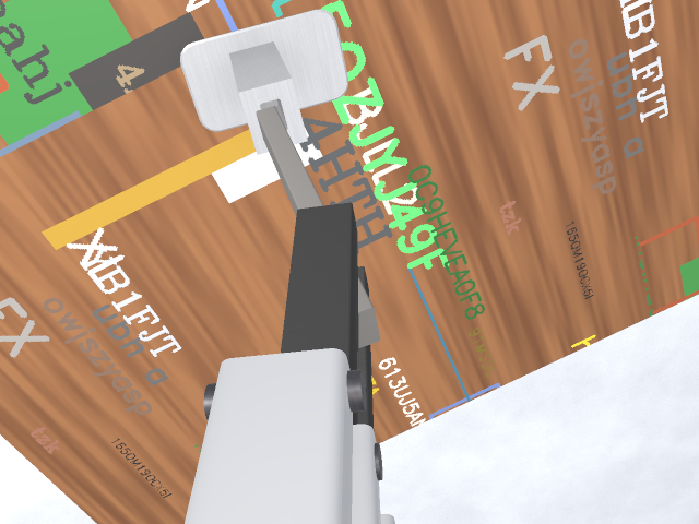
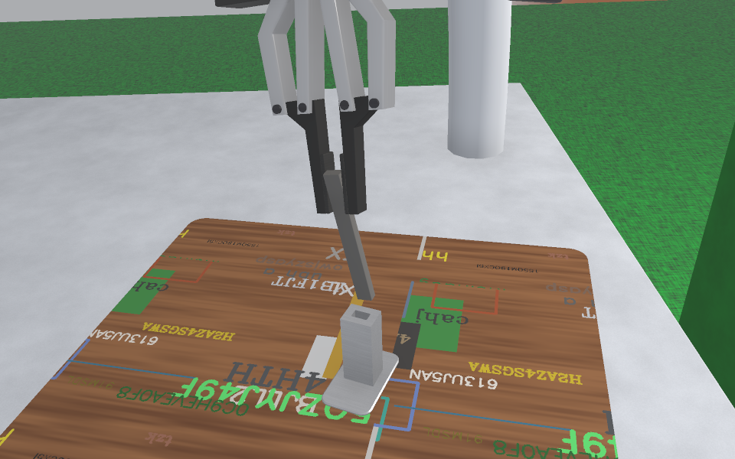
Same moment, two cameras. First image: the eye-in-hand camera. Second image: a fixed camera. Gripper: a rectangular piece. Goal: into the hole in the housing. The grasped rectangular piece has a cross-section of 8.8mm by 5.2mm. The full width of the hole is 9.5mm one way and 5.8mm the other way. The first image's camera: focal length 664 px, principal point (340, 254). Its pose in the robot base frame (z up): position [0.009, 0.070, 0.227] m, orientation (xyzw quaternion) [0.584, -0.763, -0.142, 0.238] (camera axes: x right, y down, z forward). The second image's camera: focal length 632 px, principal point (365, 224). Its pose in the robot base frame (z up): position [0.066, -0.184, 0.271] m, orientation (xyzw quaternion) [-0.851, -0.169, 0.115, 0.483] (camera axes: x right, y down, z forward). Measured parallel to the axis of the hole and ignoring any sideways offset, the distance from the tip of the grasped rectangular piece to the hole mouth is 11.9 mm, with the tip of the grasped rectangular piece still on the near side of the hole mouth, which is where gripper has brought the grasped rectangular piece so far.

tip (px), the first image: (269, 123)
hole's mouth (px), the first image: (274, 117)
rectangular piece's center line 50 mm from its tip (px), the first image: (321, 237)
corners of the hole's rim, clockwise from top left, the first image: (259, 104), (279, 98), (288, 130), (268, 136)
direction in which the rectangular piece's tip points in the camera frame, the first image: [-0.29, -0.61, 0.74]
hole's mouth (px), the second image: (360, 314)
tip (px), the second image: (366, 297)
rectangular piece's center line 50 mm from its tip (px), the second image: (345, 219)
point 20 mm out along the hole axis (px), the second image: (359, 285)
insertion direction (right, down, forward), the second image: [0.03, 0.86, 0.51]
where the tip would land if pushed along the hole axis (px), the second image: (367, 314)
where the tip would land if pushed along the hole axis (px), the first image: (264, 109)
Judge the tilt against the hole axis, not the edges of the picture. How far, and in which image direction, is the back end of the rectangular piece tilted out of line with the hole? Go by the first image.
3° to the right
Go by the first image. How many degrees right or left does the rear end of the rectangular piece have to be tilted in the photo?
3° left.
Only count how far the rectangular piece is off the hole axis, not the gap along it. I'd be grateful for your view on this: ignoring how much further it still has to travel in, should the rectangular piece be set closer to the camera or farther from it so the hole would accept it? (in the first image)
farther
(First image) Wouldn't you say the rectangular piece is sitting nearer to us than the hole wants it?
Yes
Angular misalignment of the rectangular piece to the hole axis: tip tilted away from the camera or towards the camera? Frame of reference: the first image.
towards
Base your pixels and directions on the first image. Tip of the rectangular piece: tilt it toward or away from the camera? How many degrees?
Away, 10°
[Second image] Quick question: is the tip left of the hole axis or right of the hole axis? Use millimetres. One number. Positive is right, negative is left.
3
